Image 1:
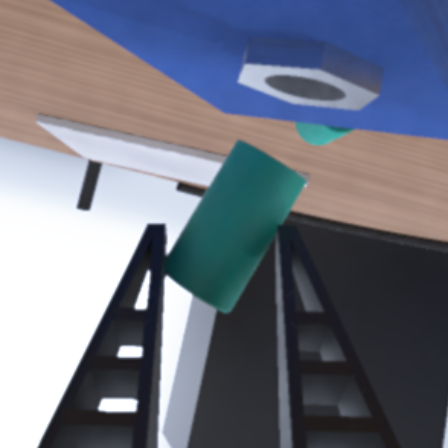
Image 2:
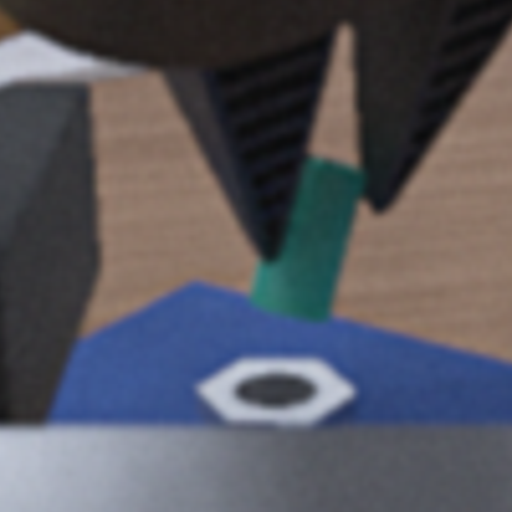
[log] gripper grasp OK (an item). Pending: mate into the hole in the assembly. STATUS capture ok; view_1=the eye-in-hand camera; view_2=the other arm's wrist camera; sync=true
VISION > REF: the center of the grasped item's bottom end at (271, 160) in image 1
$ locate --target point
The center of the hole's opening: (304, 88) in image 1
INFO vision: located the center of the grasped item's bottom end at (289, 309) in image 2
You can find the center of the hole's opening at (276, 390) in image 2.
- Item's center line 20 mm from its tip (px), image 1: (198, 282)
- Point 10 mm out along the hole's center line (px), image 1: (291, 154)
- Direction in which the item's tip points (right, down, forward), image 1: [0.53, -0.84, 0.12]
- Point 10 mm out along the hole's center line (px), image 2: (274, 323)
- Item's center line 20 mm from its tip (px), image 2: (324, 169)
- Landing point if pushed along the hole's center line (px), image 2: (290, 384)
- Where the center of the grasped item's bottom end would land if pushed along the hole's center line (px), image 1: (287, 85)
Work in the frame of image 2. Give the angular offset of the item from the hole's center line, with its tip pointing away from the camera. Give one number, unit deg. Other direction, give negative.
-13
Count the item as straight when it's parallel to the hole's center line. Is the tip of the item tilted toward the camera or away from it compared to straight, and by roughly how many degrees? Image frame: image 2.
Toward the camera, 13°
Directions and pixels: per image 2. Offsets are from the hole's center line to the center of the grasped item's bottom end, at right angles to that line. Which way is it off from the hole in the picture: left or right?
Right
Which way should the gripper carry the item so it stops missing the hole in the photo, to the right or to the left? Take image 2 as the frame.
It should carry it to the left.
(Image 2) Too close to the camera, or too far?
Too far.
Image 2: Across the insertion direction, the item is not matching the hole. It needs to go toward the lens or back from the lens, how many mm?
Toward the lens, 2 mm.
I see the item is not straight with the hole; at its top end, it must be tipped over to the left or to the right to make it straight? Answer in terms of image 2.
It must be tipped to the left.
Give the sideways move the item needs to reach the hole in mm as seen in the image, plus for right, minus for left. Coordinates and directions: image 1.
+3 mm
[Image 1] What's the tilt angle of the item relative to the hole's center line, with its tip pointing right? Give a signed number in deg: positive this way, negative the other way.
+19
